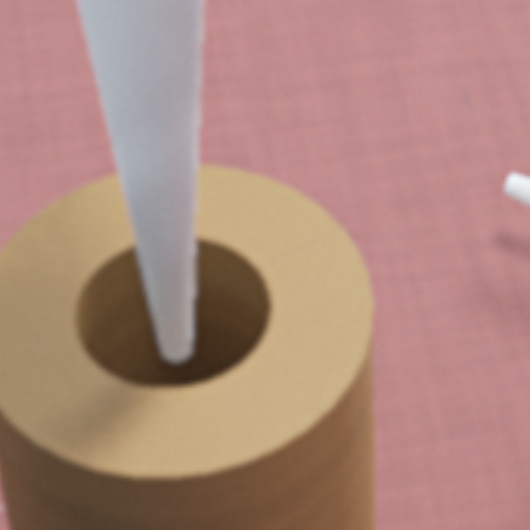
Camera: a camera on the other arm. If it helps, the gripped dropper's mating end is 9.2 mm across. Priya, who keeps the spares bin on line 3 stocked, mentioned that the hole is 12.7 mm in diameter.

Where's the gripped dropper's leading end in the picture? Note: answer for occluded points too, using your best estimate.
(176, 349)
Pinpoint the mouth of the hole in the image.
(173, 310)
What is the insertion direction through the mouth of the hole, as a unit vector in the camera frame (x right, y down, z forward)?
[0.00, 0.74, 0.67]
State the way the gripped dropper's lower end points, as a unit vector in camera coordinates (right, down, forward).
[0.00, 0.74, 0.67]
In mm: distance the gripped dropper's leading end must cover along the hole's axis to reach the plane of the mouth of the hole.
0.2 mm
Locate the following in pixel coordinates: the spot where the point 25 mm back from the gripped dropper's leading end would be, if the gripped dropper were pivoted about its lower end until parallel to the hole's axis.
(148, 66)
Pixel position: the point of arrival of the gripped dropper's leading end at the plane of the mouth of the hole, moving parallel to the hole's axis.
(176, 350)
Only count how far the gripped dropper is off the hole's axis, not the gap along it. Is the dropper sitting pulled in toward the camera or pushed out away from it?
Pulled in toward the camera, 3.3 mm.
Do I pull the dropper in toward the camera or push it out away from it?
Push it out away from the camera, 3.3 mm.
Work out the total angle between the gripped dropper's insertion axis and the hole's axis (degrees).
0.0°
